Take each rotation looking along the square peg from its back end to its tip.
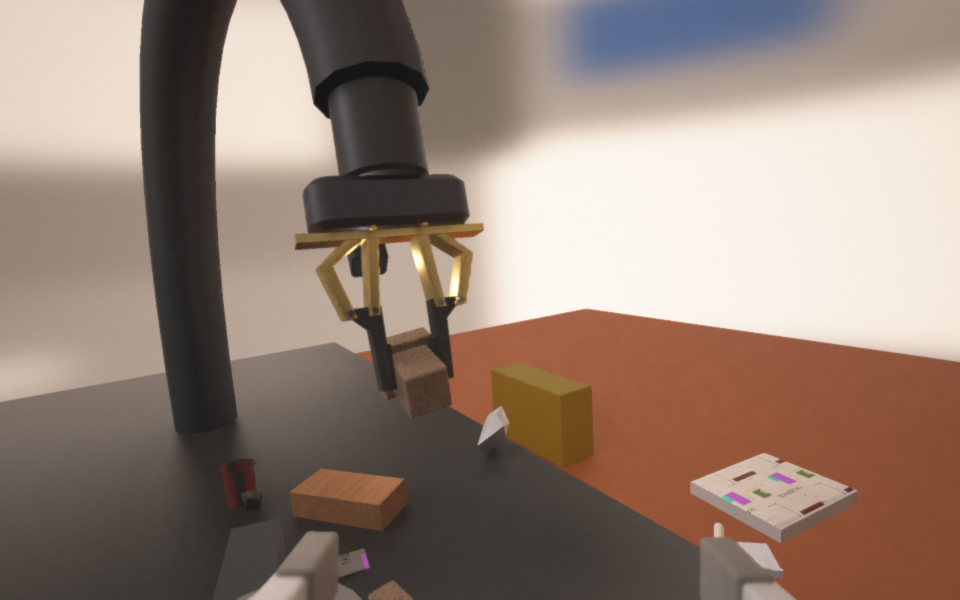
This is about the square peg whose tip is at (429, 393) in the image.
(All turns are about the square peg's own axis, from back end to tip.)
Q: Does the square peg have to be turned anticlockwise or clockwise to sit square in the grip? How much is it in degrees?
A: anticlockwise, 7.6 degrees
